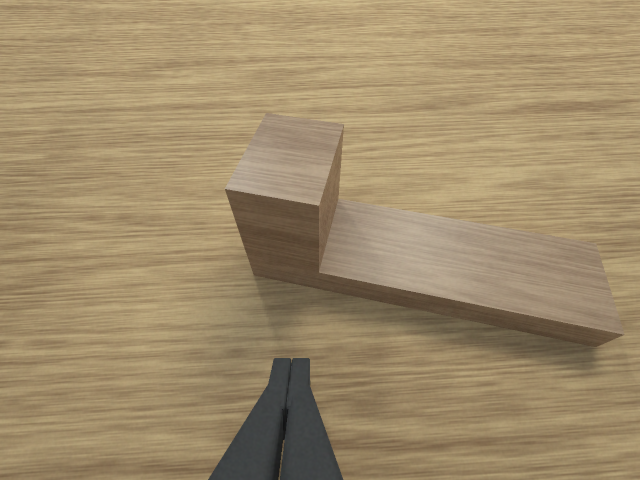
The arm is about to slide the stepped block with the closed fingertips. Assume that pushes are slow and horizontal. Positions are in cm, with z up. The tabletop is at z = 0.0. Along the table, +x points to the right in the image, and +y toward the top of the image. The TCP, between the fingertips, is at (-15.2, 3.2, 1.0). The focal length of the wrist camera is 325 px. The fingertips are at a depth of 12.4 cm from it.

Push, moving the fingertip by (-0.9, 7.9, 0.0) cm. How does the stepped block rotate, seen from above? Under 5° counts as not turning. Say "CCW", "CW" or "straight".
CW
